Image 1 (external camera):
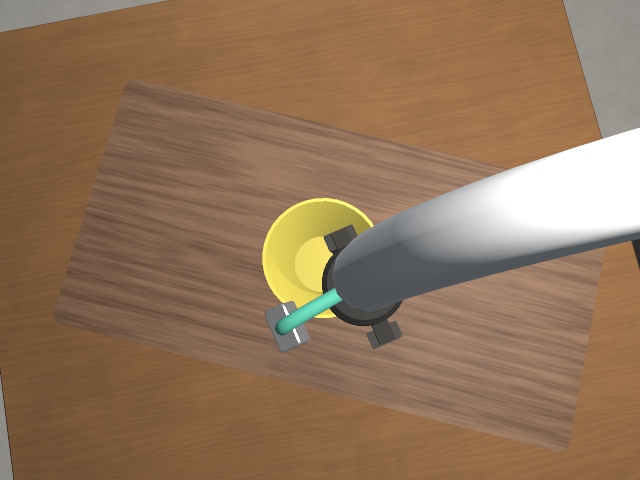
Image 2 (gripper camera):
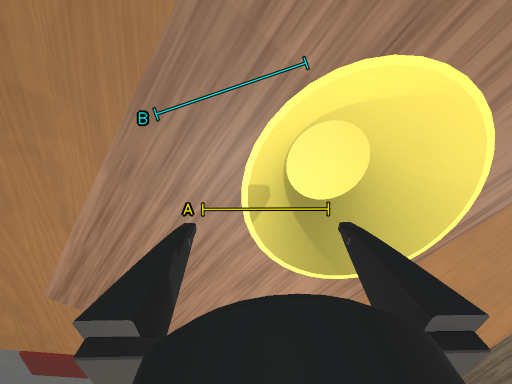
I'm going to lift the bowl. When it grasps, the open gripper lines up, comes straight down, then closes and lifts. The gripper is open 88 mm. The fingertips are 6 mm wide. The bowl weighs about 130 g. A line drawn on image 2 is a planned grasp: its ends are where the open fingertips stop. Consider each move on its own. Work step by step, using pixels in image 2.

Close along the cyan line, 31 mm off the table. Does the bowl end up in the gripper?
Open fingertips: [156, 114] and [305, 62]
Way in: a finger hits the bowl at [345, 68].
Answer: No

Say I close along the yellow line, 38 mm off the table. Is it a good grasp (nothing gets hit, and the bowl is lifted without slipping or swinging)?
Open fingertips: [202, 209] and [328, 208]
Way in: clear.
The fingers overlap it by 22 mm from their tips.
Width at the pads: 18 mm
Once gripped, the pads press on it about 25° from head-on.
Weight: about 130 g
Center of mass: [338, 174], 59 mm horizontally from the middle of where it's gripped
That's more twist than the pads can resist.
Answer: No
